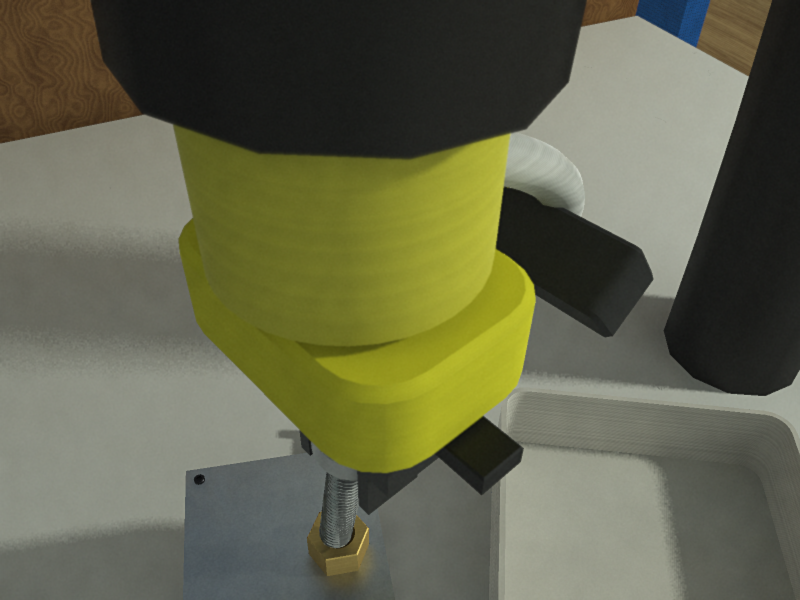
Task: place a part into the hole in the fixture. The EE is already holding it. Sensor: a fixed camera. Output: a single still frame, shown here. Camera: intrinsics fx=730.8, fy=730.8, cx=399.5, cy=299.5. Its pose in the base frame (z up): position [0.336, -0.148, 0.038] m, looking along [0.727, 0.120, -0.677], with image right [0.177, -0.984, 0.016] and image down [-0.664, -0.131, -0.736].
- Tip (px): [335, 532]
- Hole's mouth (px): [337, 532]
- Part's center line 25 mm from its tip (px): [340, 504]
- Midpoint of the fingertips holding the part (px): [358, 463]
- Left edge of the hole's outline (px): [320, 534]
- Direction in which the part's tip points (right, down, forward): [-0.13, 0.62, 0.78]
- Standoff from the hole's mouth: 4.9 mm
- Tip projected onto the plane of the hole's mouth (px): [336, 539]
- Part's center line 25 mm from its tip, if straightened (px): [332, 493]

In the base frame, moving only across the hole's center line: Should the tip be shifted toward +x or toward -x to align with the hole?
+x

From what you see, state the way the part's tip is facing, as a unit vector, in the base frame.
[0.13, 0.15, -0.98]

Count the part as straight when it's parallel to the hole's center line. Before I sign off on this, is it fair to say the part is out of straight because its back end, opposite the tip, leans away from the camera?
No

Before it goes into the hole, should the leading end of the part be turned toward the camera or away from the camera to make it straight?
toward

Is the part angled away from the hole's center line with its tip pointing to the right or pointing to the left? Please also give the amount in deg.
6° left

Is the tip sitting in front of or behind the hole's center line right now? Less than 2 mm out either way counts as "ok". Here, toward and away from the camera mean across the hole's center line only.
In front

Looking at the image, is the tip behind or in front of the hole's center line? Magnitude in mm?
2.7 mm in front

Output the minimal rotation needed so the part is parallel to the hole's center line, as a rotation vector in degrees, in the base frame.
[-8, 7, 0]

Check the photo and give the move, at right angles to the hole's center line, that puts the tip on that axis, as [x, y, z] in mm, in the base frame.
[2.8, 0.0, 0.0]

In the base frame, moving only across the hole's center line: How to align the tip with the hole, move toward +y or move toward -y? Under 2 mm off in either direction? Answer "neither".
neither
